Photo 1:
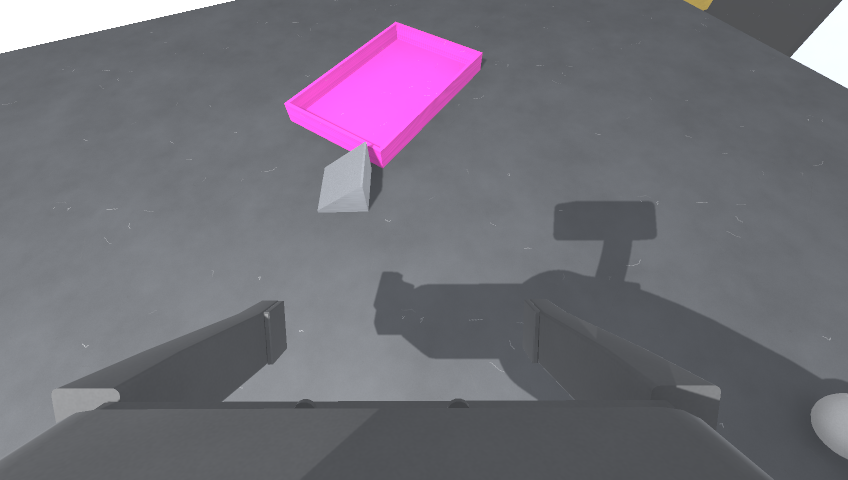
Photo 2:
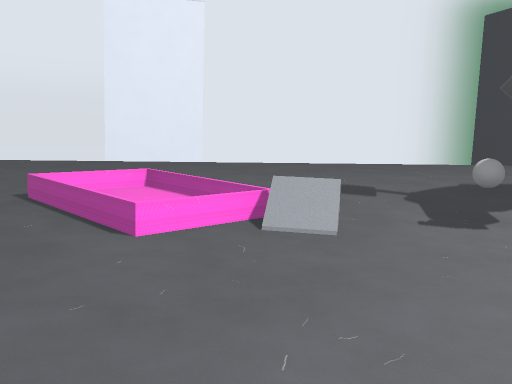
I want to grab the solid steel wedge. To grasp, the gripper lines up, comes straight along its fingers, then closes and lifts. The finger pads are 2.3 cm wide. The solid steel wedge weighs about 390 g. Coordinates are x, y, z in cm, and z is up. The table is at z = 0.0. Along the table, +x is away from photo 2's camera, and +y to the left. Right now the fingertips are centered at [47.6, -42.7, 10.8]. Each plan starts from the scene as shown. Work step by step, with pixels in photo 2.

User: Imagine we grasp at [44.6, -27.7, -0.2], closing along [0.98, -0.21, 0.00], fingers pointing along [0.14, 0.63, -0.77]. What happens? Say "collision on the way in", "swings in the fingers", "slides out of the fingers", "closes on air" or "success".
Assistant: Open fingertips: [338, 246] and [344, 217]
Their height above the table: -0.2 cm
Way in: a finger hits the table at [362, 248].
Answer: collision on the way in

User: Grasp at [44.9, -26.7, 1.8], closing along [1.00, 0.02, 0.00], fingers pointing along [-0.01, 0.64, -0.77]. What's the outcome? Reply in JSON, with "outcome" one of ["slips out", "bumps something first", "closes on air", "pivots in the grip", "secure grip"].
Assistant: Open fingertips: [319, 193] and [344, 216]
Their height above the table: 1.8 cm
Way in: clear.
The fingers overlap it by 2.0 cm from their tips.
They meet a corner or a slope.
That's too steep for friction to hold.
Answer: {"outcome": "slips out"}
